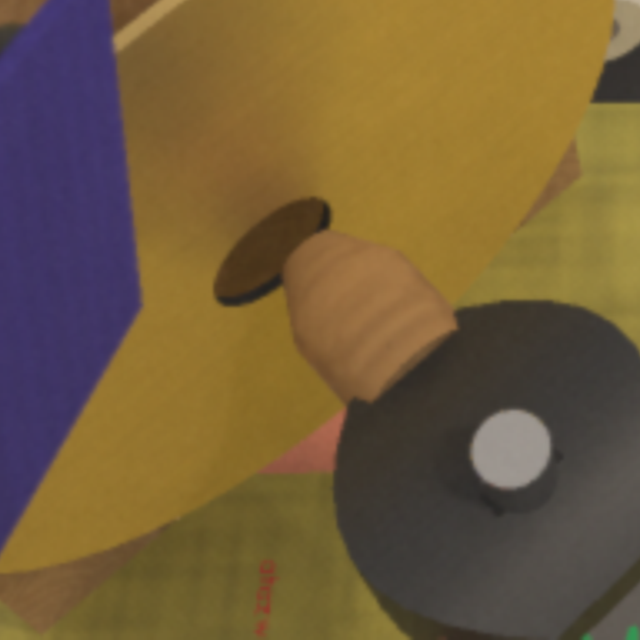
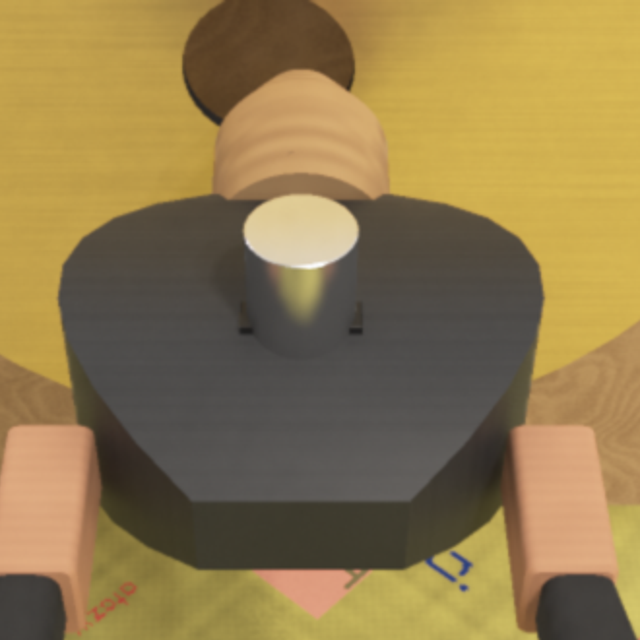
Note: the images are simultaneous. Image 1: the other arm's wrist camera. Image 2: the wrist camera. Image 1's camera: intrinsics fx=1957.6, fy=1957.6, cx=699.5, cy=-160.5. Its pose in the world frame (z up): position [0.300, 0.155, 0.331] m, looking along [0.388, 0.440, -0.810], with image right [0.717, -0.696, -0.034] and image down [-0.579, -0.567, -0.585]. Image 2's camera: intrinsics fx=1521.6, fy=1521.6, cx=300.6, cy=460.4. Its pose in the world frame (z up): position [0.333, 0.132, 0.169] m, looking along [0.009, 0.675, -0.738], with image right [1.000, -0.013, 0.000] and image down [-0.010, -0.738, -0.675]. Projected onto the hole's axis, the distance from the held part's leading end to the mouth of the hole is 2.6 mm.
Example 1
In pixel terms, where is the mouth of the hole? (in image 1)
(273, 252)
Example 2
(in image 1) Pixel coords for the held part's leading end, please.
(310, 256)
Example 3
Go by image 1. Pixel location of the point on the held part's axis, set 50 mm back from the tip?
(530, 502)
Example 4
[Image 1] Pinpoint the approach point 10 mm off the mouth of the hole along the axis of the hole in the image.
(314, 298)
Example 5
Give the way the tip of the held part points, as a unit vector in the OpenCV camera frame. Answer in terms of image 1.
[-0.69, -0.57, 0.44]
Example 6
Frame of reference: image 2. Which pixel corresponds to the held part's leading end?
(301, 105)
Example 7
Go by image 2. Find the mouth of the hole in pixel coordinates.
(268, 69)
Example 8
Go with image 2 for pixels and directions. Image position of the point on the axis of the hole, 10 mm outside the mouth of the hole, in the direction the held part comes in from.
(267, 118)
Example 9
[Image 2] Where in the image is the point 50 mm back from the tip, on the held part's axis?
(301, 402)
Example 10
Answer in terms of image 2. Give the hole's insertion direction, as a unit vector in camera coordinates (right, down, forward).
[0.00, -0.74, 0.67]
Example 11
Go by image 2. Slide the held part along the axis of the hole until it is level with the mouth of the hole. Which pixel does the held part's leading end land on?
(301, 93)
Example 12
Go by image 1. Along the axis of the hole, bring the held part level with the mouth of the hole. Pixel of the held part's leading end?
(300, 244)
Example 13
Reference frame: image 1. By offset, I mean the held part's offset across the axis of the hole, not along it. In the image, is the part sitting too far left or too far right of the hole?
Right
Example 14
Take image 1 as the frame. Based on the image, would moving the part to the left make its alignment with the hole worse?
No
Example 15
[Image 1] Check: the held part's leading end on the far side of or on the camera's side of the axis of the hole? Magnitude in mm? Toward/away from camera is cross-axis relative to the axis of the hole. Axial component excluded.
Far side, 3.9 mm
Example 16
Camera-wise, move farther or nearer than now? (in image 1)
Nearer
